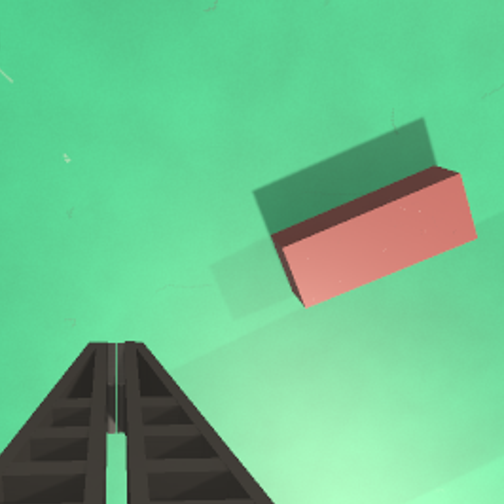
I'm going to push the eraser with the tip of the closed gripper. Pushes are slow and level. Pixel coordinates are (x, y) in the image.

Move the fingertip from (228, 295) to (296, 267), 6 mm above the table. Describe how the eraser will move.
It slides along with almost no turn.
